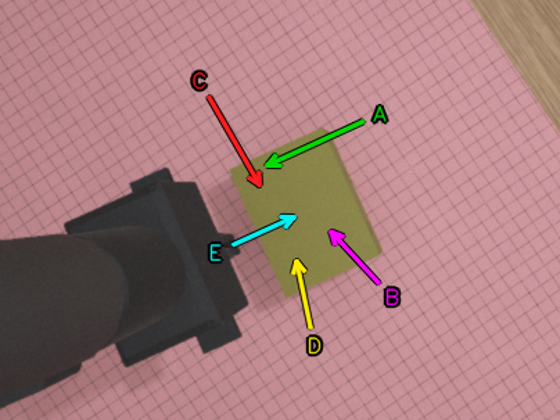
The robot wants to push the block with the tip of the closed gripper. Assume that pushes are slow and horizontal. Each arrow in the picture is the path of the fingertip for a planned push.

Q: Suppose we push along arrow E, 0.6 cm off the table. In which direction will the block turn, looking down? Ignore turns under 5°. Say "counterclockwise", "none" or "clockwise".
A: none
